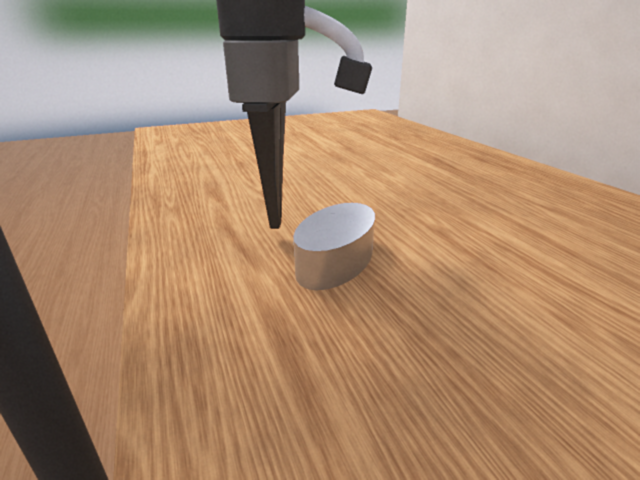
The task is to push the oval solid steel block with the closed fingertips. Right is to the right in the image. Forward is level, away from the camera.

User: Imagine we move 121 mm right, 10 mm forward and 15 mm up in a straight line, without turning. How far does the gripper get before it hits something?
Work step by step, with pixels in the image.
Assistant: Path of the gripper's tip: (275, 226) to (395, 208)
Height above the table: 15 mm to 30 mm
After 43 mm, a finger hits the oval solid steel block at (322, 209).
Answer: About 43 mm
